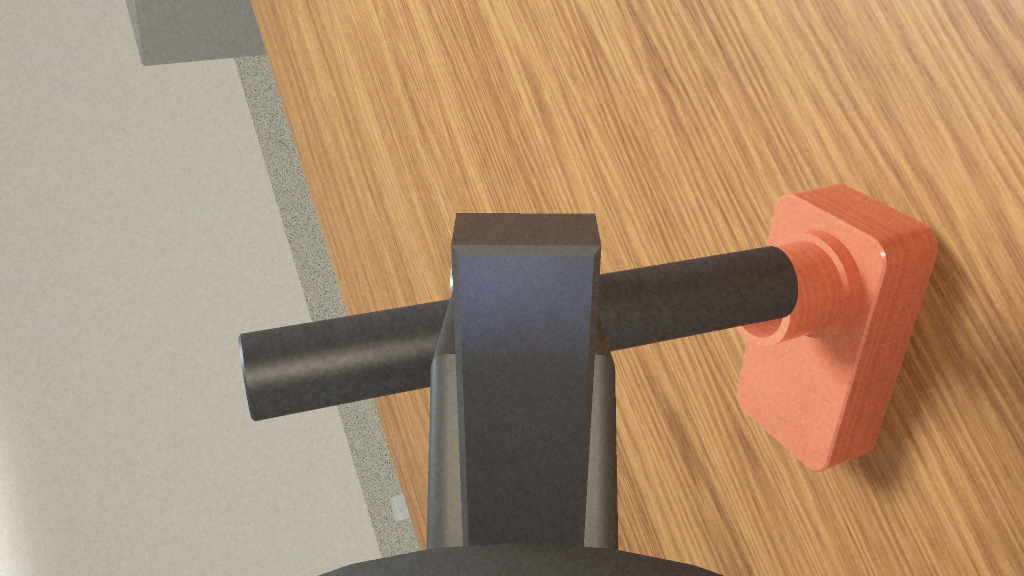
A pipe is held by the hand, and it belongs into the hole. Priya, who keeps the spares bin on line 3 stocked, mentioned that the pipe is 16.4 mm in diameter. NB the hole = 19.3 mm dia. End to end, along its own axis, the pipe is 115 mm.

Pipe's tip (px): (775, 282)
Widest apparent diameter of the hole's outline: 77 px
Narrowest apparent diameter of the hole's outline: 50 px
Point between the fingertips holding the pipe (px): (520, 308)
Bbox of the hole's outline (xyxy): [729, 262, 782, 337]
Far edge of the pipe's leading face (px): (755, 288)
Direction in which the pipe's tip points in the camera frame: [0.94, -0.16, 0.29]
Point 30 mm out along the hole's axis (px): (656, 327)
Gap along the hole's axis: 8.3 mm
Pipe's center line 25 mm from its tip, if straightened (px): (685, 306)
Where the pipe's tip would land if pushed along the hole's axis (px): (802, 274)
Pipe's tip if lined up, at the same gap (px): (729, 307)
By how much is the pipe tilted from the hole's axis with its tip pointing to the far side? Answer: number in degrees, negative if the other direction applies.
-7
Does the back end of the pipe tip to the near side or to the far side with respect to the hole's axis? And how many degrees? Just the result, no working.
Far side, 7°
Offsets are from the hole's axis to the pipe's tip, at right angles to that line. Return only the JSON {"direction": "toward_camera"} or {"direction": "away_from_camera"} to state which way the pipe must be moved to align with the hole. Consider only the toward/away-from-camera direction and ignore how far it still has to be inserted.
{"direction": "away_from_camera"}
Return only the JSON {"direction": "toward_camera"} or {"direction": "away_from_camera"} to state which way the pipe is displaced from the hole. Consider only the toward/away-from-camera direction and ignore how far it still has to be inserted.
{"direction": "toward_camera"}
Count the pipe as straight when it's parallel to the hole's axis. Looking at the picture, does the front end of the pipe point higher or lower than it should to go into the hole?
lower
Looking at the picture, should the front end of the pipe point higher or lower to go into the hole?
higher
